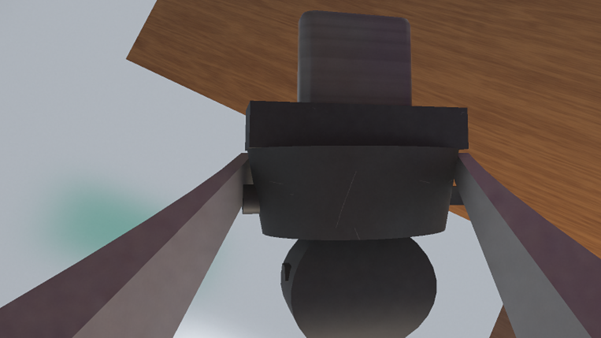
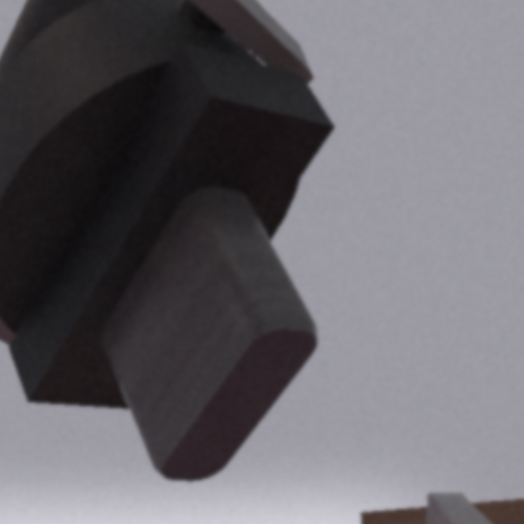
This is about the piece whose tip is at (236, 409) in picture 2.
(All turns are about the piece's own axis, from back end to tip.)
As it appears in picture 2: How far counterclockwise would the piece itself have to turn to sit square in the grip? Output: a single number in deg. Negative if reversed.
-16.4
